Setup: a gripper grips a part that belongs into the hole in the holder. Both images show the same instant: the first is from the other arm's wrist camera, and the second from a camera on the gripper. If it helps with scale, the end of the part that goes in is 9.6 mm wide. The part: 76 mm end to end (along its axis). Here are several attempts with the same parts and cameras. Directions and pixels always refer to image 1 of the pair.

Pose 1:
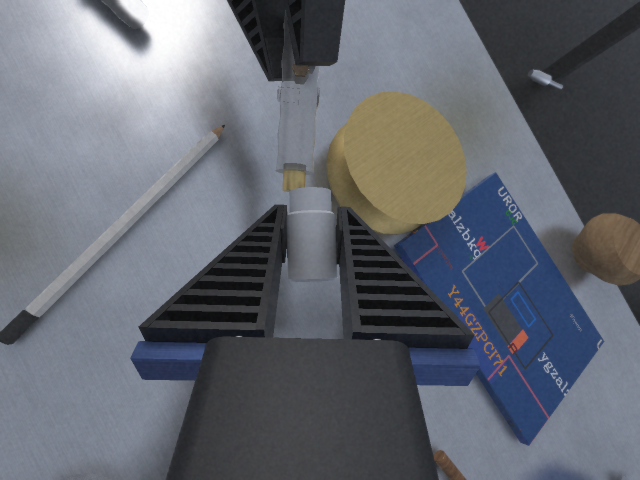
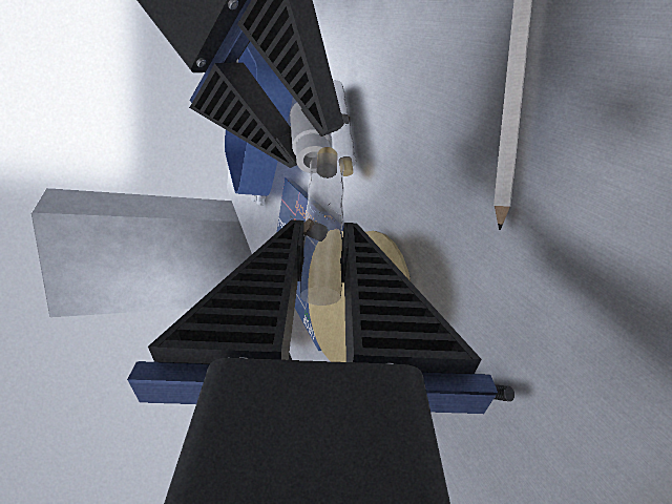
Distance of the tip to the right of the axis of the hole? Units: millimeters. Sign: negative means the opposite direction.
-7.0
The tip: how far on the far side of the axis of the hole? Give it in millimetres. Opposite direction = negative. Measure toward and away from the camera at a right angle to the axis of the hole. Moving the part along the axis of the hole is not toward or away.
2.7
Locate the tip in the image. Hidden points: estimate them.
(293, 191)

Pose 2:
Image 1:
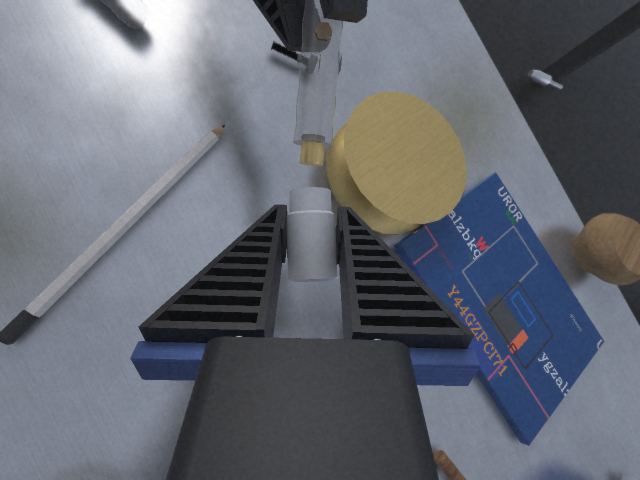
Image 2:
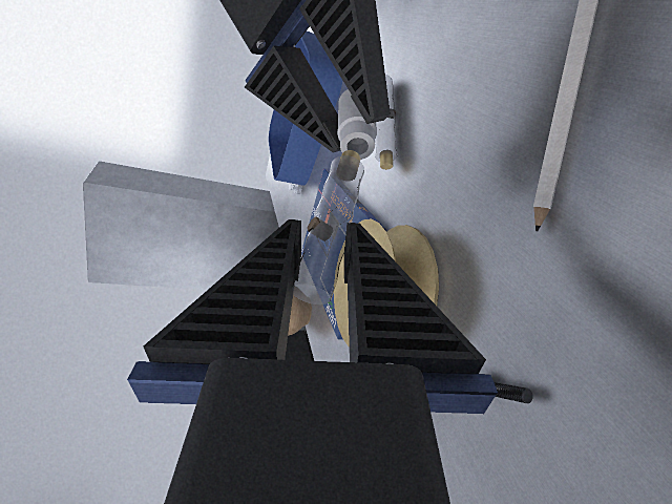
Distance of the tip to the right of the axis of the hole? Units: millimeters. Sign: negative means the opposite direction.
0.8
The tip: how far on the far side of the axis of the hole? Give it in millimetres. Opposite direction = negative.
-3.9
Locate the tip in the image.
(311, 164)

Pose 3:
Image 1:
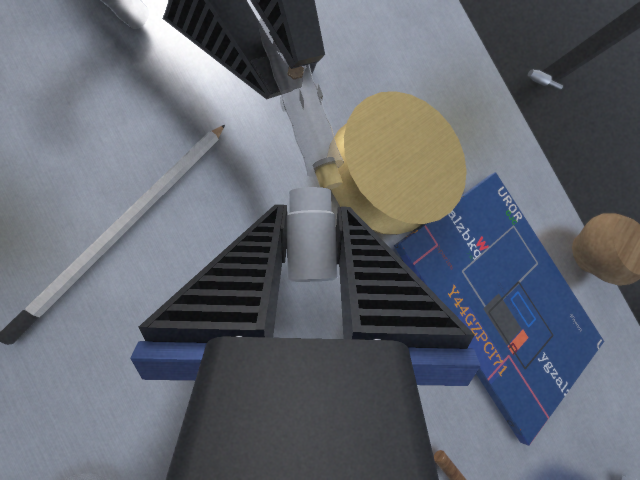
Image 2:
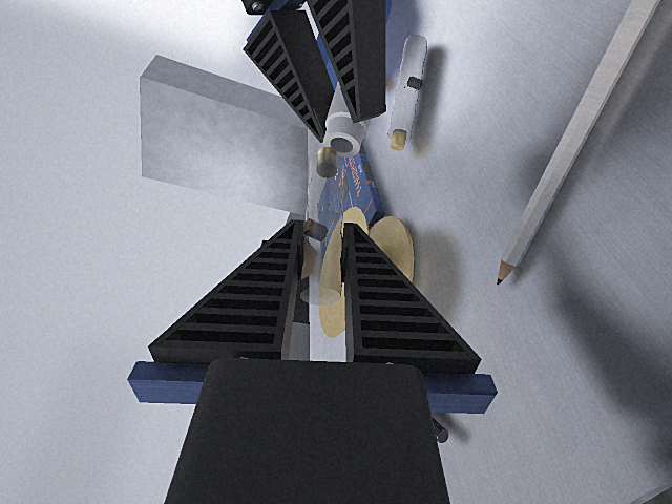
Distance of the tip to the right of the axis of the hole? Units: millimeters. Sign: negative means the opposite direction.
9.3
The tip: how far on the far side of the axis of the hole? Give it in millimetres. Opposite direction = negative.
-0.5
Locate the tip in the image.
(332, 186)

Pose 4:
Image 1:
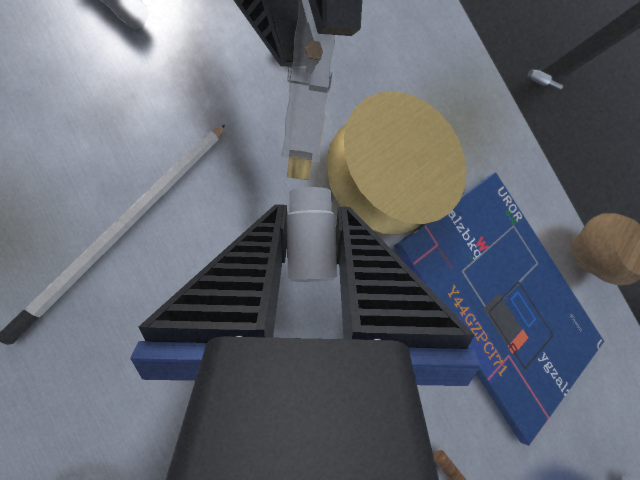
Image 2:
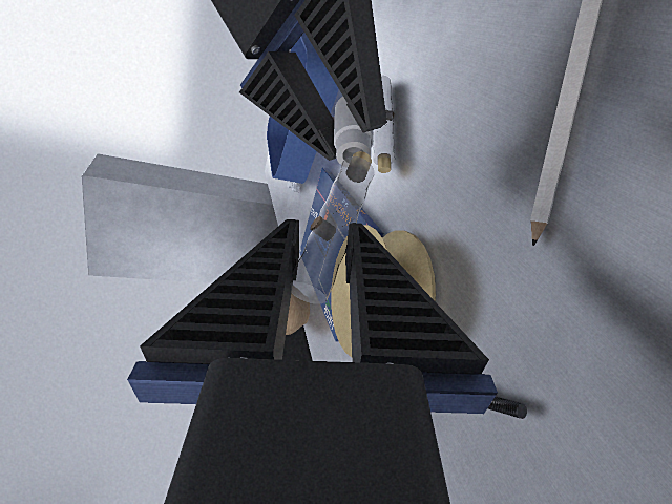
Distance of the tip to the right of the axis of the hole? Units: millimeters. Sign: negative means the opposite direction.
-4.9
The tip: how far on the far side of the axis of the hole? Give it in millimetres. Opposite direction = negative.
1.1
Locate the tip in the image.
(297, 178)

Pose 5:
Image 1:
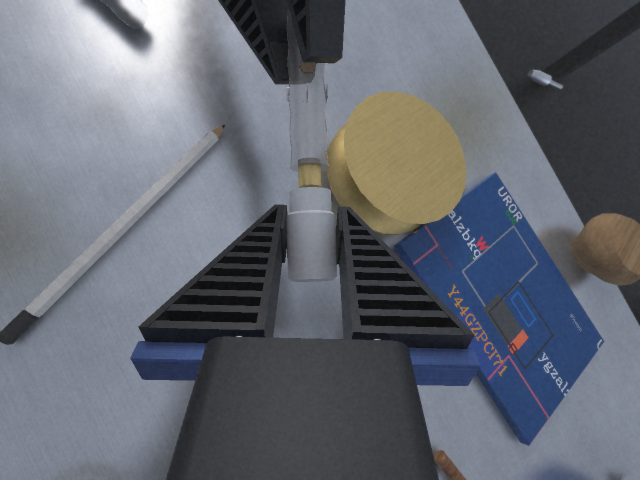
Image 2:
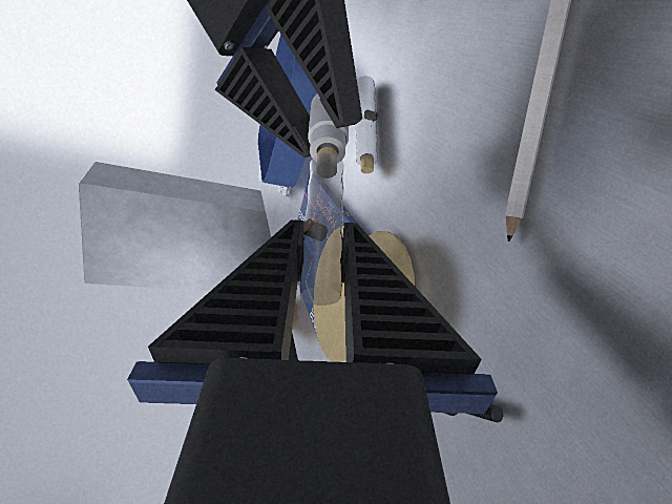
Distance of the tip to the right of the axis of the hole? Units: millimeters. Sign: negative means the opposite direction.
0.0
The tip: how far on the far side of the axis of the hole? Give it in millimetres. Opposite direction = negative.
0.0
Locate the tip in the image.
(309, 187)
